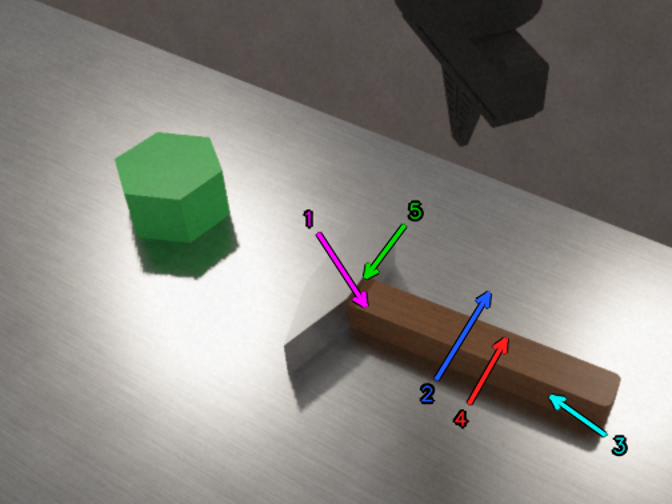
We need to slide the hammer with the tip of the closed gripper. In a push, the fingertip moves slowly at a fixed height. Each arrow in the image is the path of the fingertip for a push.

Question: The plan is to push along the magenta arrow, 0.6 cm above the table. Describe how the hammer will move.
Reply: It slides, and turns clockwise by about 20° (seen from above).
